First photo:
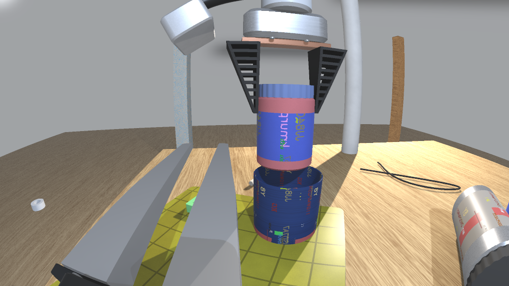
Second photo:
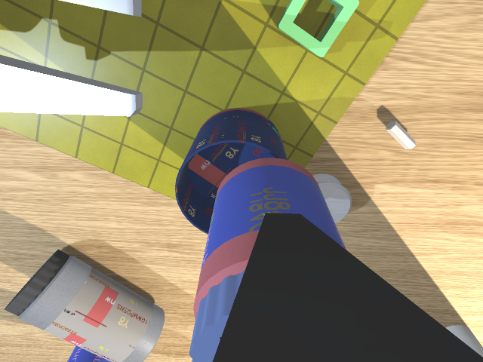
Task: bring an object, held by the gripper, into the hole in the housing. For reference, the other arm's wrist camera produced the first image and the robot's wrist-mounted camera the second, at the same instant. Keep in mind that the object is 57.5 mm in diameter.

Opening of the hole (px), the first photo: (288, 173)
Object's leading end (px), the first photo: (284, 161)
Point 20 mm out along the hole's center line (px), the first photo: (289, 154)
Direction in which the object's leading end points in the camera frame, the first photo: [-0.01, 0.97, 0.24]
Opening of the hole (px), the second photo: (234, 196)
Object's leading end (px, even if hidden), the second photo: (267, 203)
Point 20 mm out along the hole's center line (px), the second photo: (232, 218)
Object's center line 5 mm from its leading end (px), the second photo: (268, 208)
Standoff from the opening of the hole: 5.6 mm
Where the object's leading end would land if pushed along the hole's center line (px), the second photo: (267, 197)
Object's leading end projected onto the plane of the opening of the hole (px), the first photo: (283, 167)
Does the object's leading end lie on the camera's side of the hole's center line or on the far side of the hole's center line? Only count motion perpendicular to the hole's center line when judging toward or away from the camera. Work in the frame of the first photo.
Far side
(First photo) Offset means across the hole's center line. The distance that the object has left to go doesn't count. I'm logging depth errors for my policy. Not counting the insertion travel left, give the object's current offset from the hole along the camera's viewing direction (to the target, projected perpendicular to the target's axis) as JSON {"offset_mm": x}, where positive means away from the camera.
{"offset_mm": 18.1}
